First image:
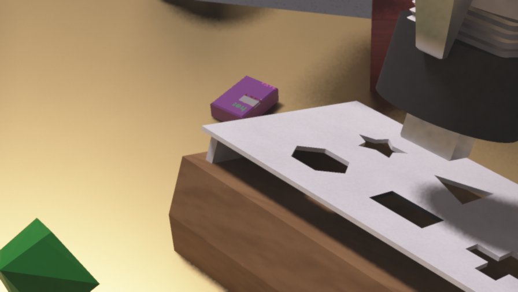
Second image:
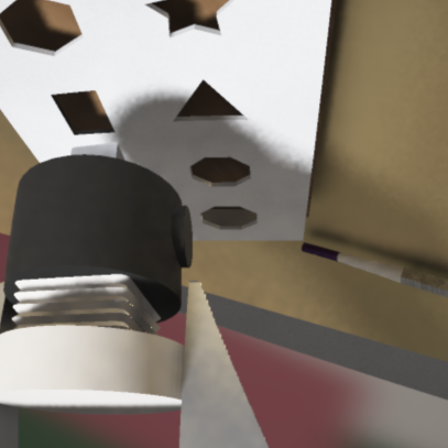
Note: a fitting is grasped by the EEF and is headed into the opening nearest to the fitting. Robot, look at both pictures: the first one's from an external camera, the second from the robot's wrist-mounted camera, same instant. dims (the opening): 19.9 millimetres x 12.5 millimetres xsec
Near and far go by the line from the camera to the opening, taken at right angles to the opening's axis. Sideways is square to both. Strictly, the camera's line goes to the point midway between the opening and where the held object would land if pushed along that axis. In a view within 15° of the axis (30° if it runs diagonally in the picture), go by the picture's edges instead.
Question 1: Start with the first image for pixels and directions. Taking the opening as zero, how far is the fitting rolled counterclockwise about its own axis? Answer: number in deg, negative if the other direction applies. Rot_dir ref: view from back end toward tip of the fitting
0

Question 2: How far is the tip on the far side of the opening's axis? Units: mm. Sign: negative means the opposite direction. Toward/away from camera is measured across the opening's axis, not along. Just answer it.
9.8

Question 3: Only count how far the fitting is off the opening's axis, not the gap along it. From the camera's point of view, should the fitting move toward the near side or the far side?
Toward the near side.

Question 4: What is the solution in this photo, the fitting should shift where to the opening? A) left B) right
A

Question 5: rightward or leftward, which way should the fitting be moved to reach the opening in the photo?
leftward

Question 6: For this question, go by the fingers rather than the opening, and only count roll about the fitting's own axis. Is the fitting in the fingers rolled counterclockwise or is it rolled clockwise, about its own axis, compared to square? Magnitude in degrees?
0 degrees

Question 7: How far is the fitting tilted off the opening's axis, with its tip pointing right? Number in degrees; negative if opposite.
0

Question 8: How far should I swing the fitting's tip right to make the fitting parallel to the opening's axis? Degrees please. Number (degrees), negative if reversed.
0

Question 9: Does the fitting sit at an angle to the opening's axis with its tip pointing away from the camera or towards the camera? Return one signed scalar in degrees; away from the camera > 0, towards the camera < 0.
-3

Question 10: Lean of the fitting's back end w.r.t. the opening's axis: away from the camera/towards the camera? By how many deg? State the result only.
3 degrees away
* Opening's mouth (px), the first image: (406, 208)
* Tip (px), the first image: (433, 147)
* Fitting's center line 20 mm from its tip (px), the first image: (455, 85)
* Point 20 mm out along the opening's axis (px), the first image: (426, 148)
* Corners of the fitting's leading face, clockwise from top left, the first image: (401, 136), (419, 134), (466, 157), (449, 161)
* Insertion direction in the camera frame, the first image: [-0.24, 0.90, 0.37]
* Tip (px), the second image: (105, 163)
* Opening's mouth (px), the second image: (84, 114)
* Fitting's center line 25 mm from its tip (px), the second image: (96, 259)
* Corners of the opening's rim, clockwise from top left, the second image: (50, 94), (95, 90), (115, 132), (74, 135)
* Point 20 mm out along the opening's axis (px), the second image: (71, 179)
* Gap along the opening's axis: 17.8 mm
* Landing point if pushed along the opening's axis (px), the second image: (115, 105)
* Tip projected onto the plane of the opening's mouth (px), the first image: (416, 199)

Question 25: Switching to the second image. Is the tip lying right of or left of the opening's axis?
Right

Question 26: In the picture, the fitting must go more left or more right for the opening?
More left

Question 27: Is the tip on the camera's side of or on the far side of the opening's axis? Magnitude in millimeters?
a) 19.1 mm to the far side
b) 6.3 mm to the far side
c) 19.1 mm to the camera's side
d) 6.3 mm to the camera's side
d
